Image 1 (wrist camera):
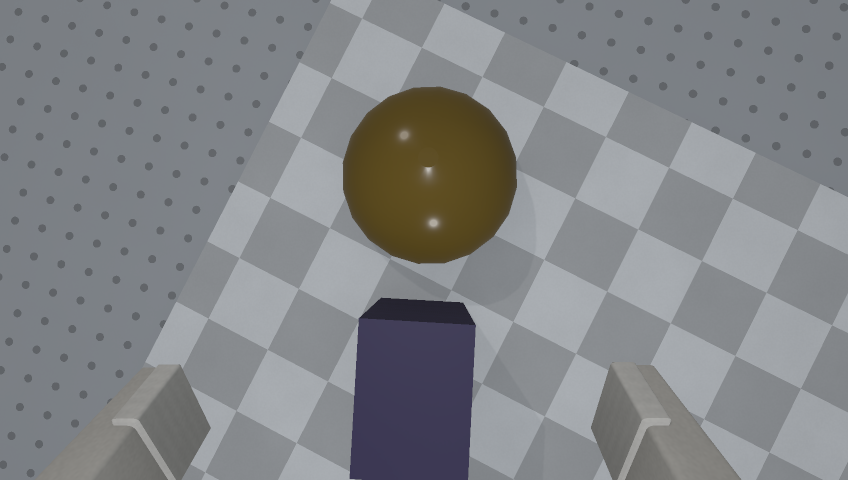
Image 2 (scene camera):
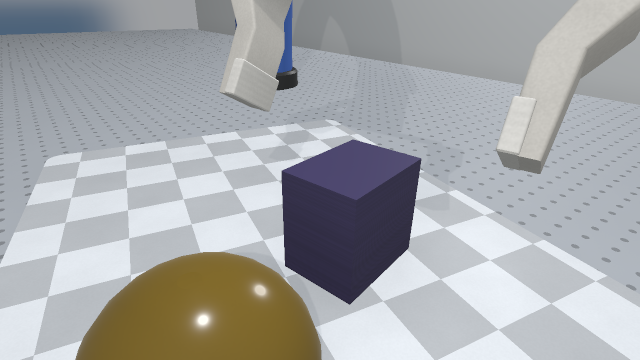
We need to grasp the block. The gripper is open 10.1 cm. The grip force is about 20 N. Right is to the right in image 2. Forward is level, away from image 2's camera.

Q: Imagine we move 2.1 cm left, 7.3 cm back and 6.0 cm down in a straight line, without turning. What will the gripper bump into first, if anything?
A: The dome
